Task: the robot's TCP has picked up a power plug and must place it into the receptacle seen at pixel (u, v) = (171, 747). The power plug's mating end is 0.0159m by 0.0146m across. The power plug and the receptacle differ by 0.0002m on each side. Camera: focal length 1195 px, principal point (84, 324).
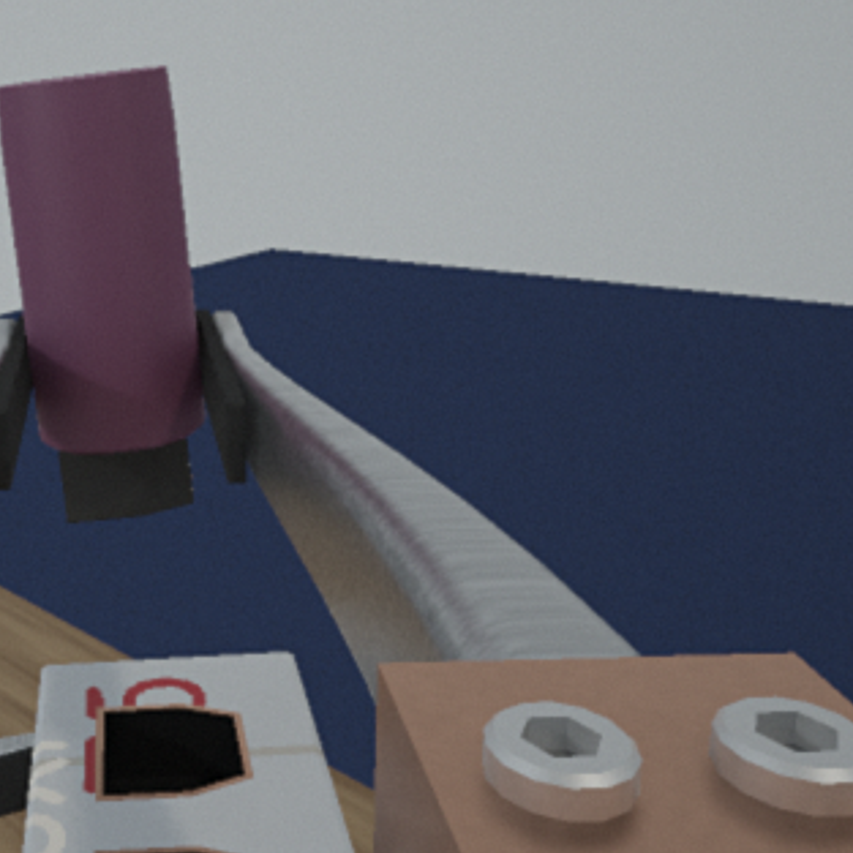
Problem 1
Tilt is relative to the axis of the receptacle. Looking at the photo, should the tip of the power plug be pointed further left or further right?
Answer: It should be pointed further left.
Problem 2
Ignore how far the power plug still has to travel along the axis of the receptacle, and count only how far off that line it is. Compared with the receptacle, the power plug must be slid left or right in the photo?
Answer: Right
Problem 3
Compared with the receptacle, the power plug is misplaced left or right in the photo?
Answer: Left
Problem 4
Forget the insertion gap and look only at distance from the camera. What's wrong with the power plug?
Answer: Too far from the camera.
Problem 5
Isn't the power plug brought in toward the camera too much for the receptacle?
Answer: No
